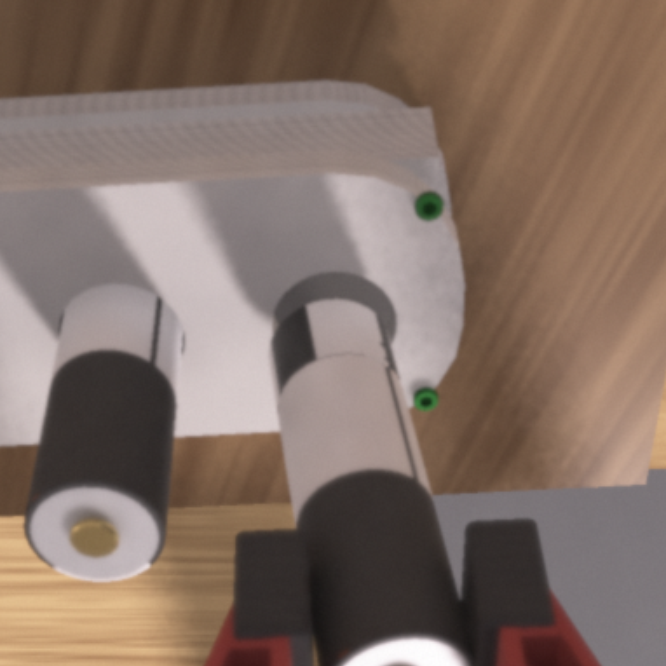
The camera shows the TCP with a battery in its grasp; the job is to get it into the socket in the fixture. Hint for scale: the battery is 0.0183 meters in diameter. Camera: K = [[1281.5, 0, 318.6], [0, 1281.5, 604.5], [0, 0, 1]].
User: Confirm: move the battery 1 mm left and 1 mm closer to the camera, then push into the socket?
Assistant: No. That move goes the wrong way. Swing the battery's tail end 6° left, pivoting on its tip. Shift the battery 1 mm right and 1 mm closer to the camera. Then guide it straight in.
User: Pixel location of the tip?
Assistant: (328, 349)
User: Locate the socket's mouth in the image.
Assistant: (334, 326)
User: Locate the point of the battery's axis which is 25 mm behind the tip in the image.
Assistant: (352, 459)
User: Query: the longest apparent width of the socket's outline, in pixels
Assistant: 125
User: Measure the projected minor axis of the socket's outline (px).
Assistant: 104
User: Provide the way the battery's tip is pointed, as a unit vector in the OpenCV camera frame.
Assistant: [-0.12, -0.74, 0.67]
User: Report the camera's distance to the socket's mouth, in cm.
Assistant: 20.0 cm
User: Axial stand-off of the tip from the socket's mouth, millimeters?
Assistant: 5 mm
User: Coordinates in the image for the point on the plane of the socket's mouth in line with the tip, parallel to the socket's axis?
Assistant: (327, 329)
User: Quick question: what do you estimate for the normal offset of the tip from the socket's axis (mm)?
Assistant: 1
